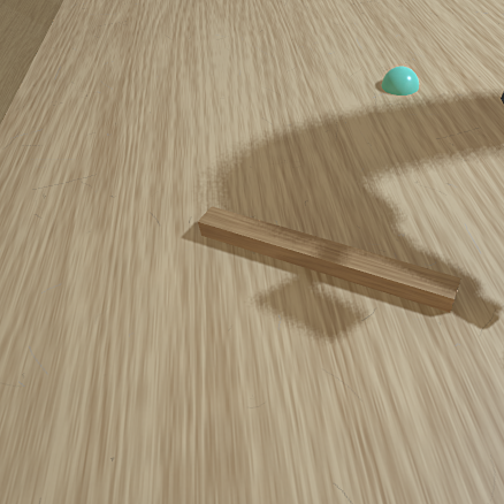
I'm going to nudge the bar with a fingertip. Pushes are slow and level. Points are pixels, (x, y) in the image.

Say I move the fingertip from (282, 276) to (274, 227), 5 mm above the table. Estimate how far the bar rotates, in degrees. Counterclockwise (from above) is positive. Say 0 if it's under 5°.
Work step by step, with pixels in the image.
In the image, it goes mostly up.
The center of mass is at (321, 255).
The push's line passes left of the center of mass.
Pushing up, left of the center of mass, turns it clockwise.
Answer: -22
